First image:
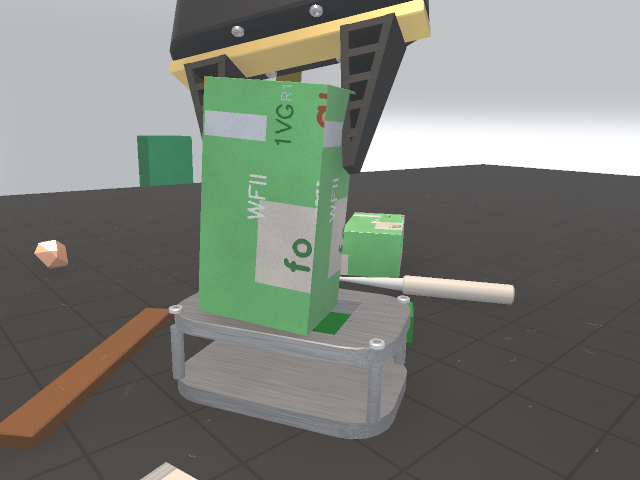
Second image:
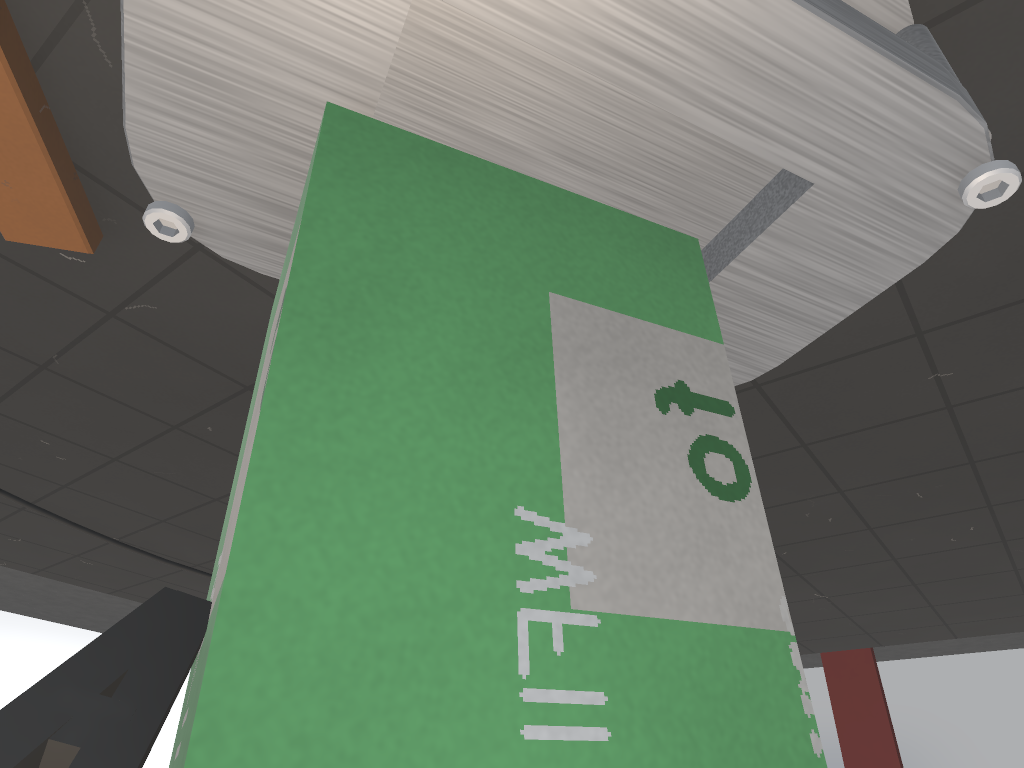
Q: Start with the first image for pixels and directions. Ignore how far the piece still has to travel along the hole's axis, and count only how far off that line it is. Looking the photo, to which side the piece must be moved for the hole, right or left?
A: Right
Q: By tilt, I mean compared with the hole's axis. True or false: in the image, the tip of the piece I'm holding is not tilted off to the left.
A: False
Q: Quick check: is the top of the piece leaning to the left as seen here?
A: No.
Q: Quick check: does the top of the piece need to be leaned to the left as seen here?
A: Yes.
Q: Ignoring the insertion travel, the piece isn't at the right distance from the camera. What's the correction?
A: Move it farther from the camera.
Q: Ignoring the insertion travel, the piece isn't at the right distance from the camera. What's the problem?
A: It's too close to the camera.
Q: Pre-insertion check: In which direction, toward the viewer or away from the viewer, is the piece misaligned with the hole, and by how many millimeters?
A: Toward the viewer, 6.8 mm
